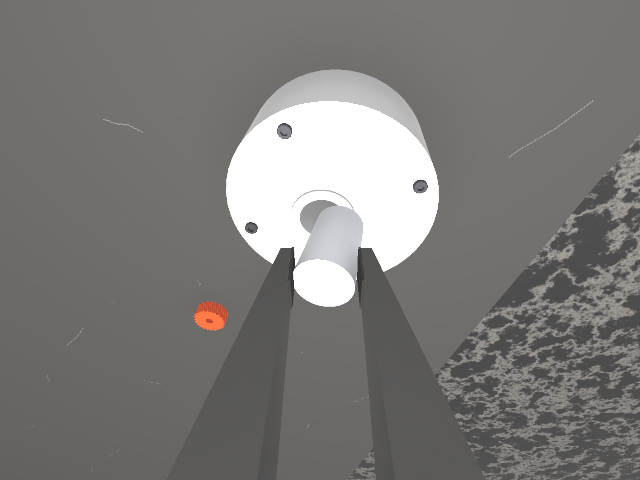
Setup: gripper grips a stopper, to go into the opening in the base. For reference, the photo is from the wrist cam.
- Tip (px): [340, 225]
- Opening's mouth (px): [322, 219]
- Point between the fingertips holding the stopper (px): [326, 260]
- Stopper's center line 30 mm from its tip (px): [326, 271]
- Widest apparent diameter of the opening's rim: 46 px
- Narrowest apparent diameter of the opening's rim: 37 px
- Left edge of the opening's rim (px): [299, 216]
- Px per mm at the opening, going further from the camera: 1.7
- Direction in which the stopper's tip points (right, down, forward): [0.20, -0.60, 0.78]
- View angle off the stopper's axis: 36°
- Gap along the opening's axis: 15 mm
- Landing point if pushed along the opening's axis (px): [341, 206]
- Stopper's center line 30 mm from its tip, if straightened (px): [336, 274]
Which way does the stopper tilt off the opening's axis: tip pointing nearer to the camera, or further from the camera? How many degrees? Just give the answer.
Further, 1°
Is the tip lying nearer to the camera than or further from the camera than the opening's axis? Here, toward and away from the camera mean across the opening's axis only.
Nearer
